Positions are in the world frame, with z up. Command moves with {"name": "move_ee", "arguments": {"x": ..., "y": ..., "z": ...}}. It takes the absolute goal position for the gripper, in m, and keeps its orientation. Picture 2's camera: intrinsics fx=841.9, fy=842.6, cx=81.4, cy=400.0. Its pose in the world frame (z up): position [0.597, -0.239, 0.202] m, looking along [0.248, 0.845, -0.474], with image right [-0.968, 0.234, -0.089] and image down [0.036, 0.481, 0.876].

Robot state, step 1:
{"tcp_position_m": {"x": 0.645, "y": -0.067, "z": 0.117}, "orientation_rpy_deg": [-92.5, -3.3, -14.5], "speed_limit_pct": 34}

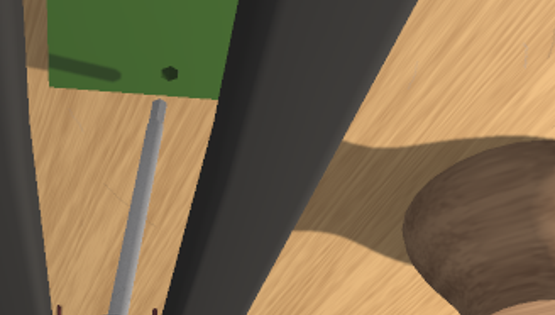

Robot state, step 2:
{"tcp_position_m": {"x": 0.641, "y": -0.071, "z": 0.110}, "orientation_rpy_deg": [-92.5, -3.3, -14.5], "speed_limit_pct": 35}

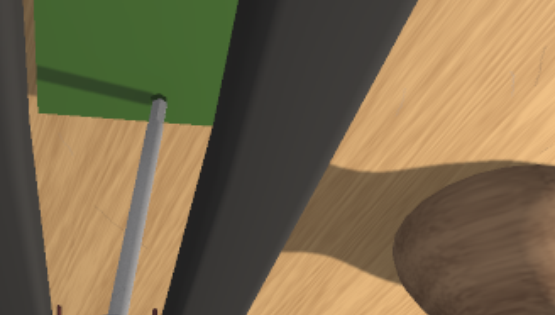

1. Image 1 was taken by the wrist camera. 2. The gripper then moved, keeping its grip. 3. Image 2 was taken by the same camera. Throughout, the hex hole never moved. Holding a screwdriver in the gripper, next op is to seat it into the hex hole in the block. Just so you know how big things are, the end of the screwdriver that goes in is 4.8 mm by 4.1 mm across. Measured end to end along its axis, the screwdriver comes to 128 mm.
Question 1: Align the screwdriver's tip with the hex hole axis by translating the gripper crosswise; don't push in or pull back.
{"name": "move_ee", "arguments": {"x": 0.641, "y": -0.071, "z": 0.110}}

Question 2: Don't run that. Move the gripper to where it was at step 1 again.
{"name": "move_ee", "arguments": {"x": 0.645, "y": -0.067, "z": 0.117}}
